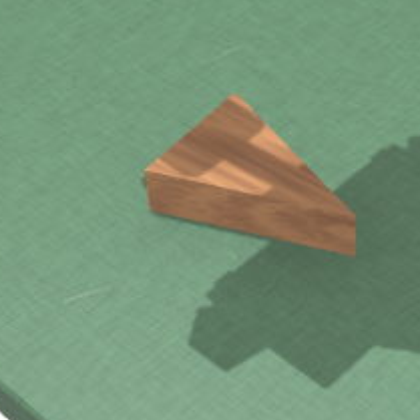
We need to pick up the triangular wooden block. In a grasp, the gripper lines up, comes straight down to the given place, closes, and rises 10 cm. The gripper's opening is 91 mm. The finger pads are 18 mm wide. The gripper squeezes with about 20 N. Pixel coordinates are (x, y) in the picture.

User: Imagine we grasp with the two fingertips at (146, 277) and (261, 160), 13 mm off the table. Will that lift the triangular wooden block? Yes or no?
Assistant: No
